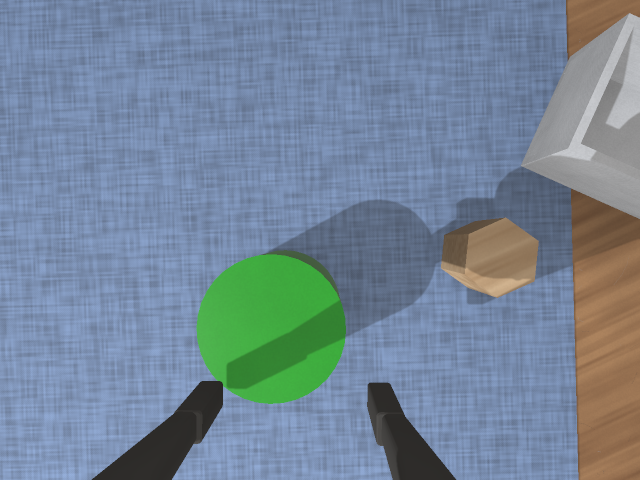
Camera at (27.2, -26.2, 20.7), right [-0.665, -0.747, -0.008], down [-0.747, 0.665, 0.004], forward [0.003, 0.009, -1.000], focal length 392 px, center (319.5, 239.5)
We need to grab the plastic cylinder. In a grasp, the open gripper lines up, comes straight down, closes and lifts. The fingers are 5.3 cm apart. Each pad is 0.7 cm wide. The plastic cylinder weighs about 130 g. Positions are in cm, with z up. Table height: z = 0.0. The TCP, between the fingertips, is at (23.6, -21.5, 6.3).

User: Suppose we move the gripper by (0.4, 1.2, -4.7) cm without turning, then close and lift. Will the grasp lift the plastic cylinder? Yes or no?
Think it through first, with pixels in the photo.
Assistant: Open fingertips: (223, 365) and (332, 366)
Their height above the table: 1.6 cm
Way in: clear.
The fingers overlap it by 3.8 cm from their tips.
They meet a corner or a slope.
That's too steep for friction to hold.
Answer: No
